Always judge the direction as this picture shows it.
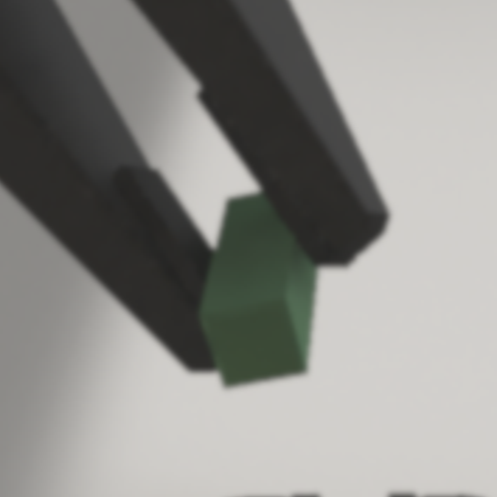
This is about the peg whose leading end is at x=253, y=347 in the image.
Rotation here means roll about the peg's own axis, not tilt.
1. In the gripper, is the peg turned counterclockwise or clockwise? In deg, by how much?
Clockwise, 32 degrees
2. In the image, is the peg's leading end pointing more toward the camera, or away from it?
Toward
